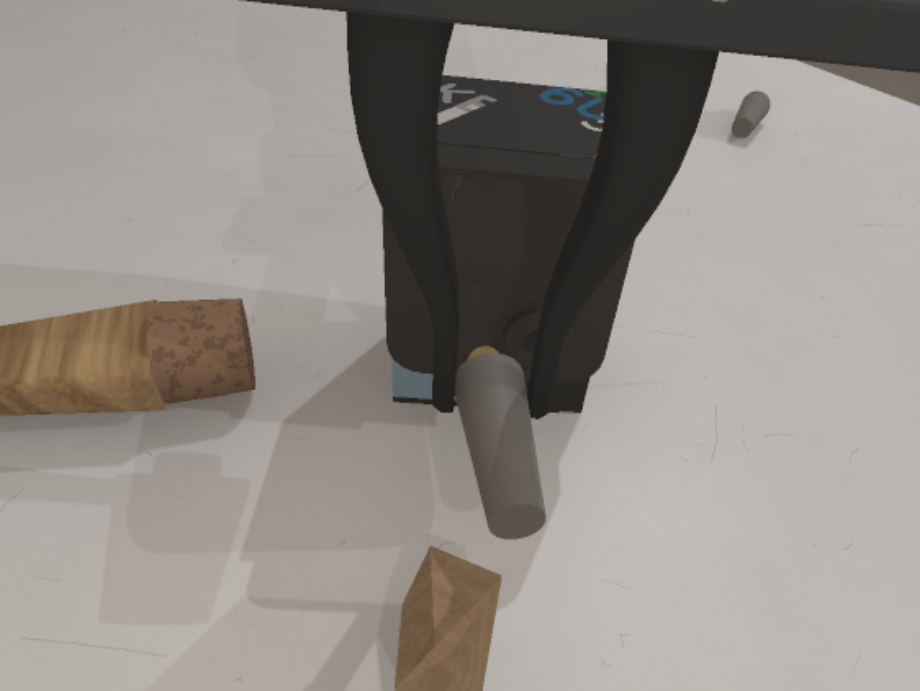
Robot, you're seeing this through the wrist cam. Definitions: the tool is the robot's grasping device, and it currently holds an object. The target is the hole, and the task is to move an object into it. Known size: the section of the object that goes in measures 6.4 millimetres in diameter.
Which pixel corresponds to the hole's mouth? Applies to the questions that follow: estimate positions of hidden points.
[539, 343]
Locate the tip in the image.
[483, 357]
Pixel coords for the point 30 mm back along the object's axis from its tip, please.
[508, 480]
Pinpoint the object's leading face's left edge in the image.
[469, 359]
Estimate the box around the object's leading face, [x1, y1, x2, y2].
[469, 346, 498, 368]
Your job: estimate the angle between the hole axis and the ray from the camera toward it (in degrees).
38.7 degrees
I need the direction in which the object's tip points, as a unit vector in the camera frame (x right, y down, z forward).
[-0.15, -0.72, 0.68]
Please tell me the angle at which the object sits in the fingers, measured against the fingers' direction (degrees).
89.9 degrees
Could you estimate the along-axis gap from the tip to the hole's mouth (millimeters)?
11.0 mm
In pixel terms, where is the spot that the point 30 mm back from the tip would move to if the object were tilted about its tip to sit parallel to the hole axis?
[480, 480]
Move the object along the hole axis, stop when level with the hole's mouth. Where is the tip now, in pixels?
[484, 322]
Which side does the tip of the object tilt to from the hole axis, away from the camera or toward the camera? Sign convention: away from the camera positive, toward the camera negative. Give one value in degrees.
-1.0
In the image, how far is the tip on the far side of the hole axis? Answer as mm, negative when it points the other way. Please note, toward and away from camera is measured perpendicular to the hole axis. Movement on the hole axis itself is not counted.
-5.7
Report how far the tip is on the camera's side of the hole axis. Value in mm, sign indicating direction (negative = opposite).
5.7
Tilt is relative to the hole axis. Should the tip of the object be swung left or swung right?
It should be swung right.
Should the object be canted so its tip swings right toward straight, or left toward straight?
Right
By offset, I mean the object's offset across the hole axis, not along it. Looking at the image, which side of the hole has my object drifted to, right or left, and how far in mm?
Left, 10.9 mm
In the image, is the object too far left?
Yes
